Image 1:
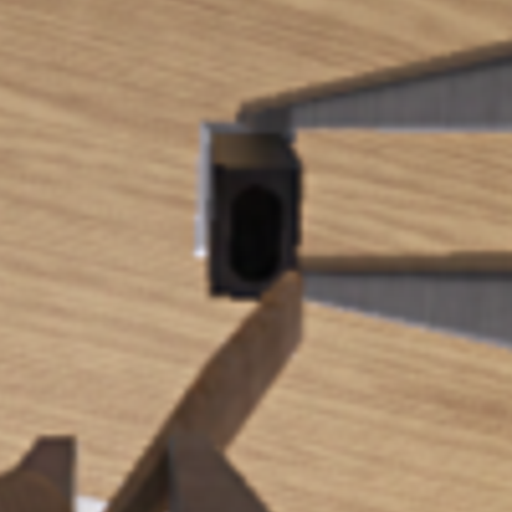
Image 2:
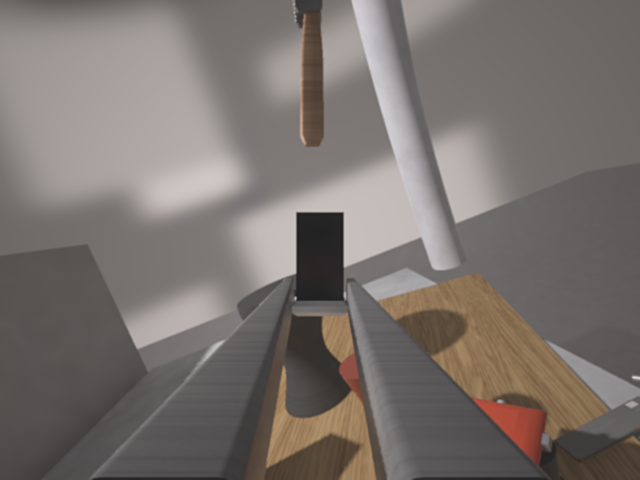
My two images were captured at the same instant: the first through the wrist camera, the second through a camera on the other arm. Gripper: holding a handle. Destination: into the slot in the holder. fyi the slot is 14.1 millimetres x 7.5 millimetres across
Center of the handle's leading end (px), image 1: (297, 303)
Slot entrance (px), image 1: (255, 234)
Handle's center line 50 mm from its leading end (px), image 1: (201, 425)
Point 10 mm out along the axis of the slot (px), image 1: (259, 249)
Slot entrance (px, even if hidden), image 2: (320, 212)
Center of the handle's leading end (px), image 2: (312, 145)
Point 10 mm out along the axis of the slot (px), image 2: (320, 188)
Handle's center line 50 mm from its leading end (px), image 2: (312, 42)
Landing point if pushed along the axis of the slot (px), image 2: (312, 212)
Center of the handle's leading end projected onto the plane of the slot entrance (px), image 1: (283, 257)
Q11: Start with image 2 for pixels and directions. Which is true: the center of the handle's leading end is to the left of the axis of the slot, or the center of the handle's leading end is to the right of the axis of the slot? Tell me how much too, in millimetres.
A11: Left, 3.2 mm
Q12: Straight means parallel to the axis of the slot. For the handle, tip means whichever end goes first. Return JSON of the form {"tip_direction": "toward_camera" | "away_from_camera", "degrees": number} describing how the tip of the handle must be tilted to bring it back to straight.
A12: {"tip_direction": "away_from_camera", "degrees": 14}
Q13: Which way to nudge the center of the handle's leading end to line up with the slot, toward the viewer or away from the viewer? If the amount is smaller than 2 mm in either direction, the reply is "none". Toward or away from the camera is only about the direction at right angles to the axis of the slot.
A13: Away
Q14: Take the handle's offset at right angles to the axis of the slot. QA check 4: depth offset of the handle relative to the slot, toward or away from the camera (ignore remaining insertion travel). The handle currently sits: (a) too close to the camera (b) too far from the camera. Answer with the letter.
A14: a
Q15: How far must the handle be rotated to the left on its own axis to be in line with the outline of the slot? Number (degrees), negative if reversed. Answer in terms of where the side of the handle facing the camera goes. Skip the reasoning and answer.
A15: 2
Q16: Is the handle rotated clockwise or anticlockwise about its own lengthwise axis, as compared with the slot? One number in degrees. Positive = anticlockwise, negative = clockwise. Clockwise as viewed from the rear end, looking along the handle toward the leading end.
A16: 2
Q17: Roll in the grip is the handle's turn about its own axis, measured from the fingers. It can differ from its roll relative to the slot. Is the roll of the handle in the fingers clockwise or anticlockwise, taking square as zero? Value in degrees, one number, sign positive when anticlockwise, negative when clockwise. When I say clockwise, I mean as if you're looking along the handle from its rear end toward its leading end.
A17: 0
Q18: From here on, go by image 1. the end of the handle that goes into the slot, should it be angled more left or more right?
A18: left
